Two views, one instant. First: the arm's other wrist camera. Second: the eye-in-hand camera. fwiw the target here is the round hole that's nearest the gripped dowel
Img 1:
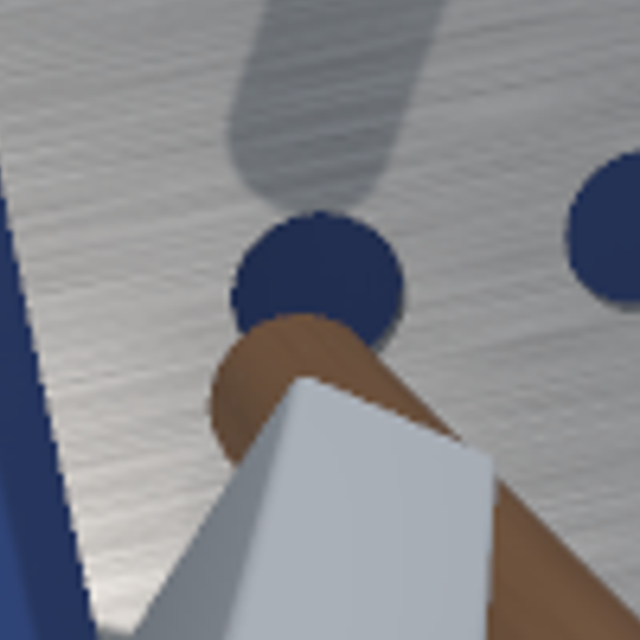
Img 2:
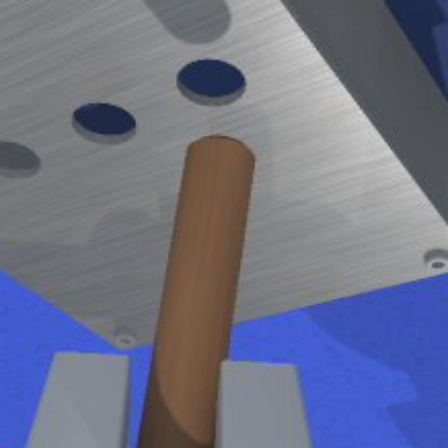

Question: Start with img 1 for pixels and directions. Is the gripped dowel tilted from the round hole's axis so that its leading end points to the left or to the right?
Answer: left
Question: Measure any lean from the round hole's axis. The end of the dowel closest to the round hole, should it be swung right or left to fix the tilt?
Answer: It should be swung right.
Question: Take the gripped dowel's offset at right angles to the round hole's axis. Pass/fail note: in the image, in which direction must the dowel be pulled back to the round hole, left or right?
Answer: Right
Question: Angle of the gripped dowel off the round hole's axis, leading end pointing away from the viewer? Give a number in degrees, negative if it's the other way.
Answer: 3
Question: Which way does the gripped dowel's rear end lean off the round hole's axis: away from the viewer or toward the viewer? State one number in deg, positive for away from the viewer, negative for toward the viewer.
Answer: -3
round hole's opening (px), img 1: [319, 296]
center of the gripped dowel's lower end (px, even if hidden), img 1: [293, 397]
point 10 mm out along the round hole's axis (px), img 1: [339, 354]
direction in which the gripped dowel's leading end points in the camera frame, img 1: [-0.32, -0.25, 0.91]
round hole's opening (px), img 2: [211, 83]
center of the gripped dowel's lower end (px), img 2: [221, 150]
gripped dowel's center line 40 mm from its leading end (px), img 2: [178, 431]
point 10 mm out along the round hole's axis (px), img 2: [206, 138]
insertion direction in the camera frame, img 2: [0.06, -0.88, 0.48]
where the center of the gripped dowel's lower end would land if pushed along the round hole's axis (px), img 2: [227, 74]
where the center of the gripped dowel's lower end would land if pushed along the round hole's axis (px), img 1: [268, 315]
